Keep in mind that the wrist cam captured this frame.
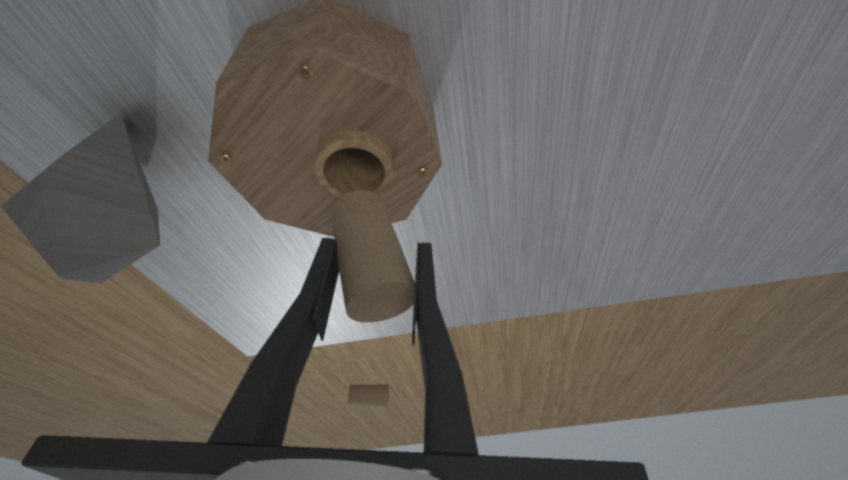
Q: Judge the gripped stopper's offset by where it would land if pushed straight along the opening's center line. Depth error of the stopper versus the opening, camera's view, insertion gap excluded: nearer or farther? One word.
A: farther

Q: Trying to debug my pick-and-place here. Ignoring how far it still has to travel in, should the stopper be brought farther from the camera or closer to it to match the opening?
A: Closer

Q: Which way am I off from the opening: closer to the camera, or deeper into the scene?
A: Deeper into the scene.

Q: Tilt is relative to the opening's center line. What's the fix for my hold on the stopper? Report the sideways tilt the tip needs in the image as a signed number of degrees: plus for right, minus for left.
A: 14°

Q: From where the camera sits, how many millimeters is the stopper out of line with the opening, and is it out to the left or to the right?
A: 2.1 mm, to the right

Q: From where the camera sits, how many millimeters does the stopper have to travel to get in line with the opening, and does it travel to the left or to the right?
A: 2.1 mm, to the left

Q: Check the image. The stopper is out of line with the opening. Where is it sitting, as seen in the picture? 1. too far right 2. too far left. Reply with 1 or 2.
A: 1
